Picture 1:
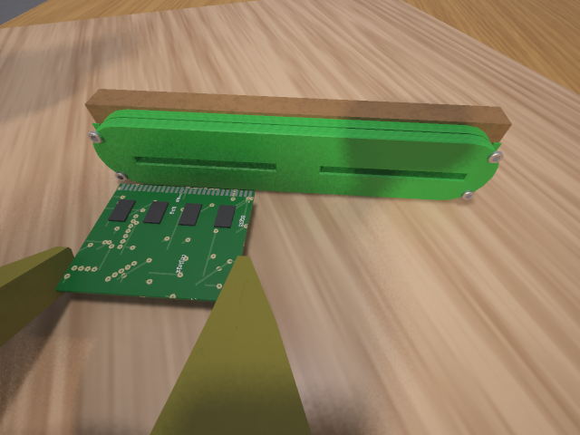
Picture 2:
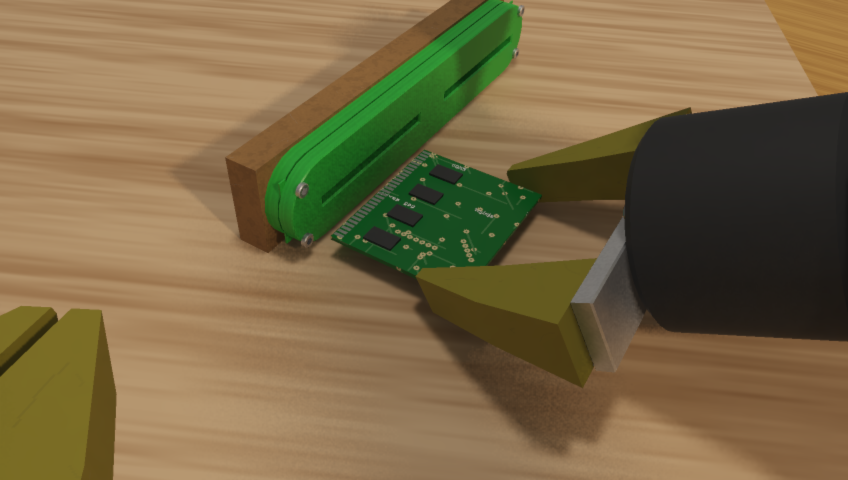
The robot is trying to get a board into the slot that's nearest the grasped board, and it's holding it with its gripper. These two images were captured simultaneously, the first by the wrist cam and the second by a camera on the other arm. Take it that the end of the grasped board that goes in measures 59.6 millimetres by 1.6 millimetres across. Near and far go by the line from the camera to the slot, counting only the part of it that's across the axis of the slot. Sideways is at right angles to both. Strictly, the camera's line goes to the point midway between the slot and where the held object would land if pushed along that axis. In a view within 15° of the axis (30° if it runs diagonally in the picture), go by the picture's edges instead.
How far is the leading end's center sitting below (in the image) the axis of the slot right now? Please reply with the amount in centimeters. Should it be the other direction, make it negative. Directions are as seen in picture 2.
+1.1

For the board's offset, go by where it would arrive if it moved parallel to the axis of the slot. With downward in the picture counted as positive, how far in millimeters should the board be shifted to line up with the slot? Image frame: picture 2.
-11 mm

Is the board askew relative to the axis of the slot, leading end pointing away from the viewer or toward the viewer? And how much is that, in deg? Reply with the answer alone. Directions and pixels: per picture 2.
0°
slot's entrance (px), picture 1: [204, 164]
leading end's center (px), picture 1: [187, 188]
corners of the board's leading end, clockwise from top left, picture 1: [122, 183], [252, 190], [253, 192], [124, 185]
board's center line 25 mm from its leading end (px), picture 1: [168, 234]
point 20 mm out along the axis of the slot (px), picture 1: [191, 198]
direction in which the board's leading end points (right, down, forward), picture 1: [0.06, -0.80, 0.60]
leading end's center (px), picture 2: [380, 191]
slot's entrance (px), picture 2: [375, 156]
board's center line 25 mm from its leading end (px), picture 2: [440, 216]
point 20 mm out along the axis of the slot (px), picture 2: [422, 175]
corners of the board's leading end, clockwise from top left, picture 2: [331, 234], [422, 150], [422, 153], [332, 237]
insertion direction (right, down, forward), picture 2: [-0.85, -0.37, 0.36]
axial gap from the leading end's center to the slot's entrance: 0.7 cm
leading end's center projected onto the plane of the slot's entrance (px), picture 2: [363, 183]
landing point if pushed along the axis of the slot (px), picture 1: [192, 176]

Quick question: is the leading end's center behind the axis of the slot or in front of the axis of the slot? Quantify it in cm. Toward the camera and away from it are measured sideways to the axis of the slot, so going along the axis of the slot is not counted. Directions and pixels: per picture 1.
1.0 cm behind

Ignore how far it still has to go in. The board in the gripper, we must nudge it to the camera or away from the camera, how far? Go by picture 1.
To the camera, 10 mm.
